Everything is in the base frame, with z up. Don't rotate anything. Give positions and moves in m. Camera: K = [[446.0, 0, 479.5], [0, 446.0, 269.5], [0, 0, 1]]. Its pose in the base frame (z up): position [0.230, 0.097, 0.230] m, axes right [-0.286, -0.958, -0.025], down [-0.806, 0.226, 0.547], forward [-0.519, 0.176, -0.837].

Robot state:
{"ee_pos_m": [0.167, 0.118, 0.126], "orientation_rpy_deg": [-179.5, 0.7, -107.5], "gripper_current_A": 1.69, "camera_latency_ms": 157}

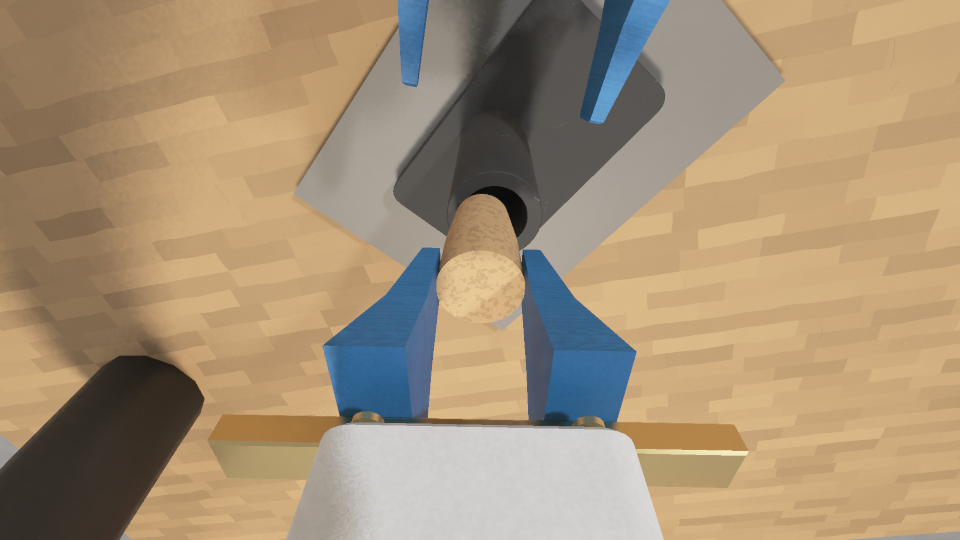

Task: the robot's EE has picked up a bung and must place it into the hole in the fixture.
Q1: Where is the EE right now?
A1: [0.167, 0.118, 0.126]
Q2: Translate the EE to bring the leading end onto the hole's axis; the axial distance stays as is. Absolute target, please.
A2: [0.165, 0.114, 0.126]
